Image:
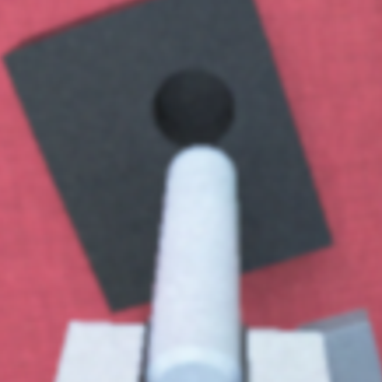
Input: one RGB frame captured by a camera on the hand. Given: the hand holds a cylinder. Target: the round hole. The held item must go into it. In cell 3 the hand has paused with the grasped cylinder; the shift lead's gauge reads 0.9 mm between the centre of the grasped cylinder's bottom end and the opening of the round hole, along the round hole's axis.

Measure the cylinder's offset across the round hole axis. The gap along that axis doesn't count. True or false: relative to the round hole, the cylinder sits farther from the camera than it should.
True

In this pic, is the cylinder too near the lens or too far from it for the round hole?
Too far

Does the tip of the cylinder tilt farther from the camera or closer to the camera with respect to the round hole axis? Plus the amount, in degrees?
closer, 8°

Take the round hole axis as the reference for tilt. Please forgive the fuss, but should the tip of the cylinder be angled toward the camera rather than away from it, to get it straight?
No
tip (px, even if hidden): [202, 175]
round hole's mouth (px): [193, 109]
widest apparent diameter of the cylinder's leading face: 51 px
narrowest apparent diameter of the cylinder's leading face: 45 px
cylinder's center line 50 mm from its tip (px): [196, 314]
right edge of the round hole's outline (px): [235, 113]
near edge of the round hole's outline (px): [197, 68]
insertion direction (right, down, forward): [-0.03, -0.36, 0.93]
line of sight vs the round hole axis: 15°
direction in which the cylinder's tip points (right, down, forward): [-0.03, -0.48, 0.88]
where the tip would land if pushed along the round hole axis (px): [202, 173]
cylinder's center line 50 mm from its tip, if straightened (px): [195, 279]
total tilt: 8°
